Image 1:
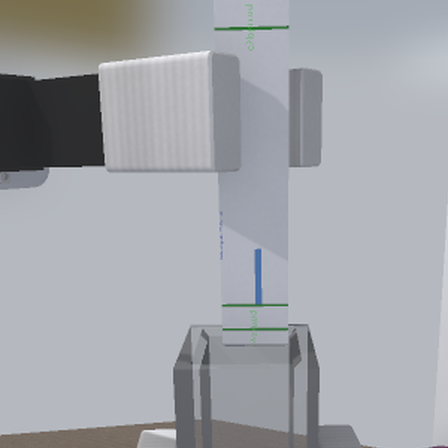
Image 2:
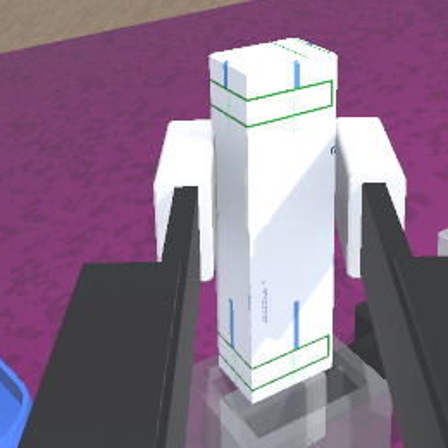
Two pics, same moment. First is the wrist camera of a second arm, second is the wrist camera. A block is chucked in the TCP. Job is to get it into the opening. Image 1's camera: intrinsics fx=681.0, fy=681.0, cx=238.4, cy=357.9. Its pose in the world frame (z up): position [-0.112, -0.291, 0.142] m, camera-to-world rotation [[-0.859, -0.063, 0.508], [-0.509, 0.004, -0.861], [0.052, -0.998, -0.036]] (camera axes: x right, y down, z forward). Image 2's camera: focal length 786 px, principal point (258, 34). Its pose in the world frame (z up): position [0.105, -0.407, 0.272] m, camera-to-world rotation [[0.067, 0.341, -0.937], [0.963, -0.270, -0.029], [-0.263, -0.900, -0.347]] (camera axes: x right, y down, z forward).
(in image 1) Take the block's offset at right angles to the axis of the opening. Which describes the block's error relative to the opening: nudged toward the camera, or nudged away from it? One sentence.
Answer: It's nudged away from the camera.
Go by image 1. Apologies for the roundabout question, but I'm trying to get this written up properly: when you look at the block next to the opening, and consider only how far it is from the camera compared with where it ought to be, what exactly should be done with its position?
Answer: Move it closer to the camera
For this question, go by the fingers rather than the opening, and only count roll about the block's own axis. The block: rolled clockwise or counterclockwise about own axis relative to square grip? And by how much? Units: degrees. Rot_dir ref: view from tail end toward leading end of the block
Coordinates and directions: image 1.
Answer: Counterclockwise, 31°
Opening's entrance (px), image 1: (247, 344)
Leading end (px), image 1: (255, 334)
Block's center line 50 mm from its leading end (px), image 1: (253, 105)
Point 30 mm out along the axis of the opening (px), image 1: (245, 212)
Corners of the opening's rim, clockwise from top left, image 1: (208, 329), (289, 329), (294, 361), (199, 361)
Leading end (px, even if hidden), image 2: (275, 368)
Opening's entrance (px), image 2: (285, 378)
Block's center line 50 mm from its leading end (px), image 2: (273, 164)
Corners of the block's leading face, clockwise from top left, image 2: (222, 368), (295, 336), (328, 368), (253, 403)
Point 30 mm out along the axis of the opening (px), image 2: (285, 259)
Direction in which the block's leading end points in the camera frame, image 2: [0.01, 0.96, 0.27]
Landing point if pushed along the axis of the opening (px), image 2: (275, 375)
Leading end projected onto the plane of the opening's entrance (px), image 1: (255, 342)
